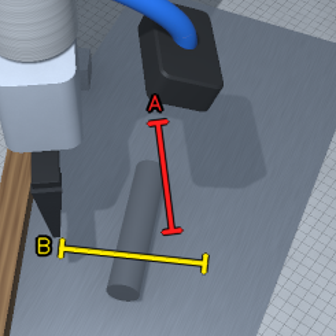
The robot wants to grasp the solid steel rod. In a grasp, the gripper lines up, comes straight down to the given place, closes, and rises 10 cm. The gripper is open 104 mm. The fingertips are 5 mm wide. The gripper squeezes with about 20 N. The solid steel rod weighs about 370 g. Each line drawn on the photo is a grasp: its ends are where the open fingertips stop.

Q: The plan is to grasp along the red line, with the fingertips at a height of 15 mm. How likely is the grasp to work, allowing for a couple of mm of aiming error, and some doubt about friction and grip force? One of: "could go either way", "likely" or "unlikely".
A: unlikely
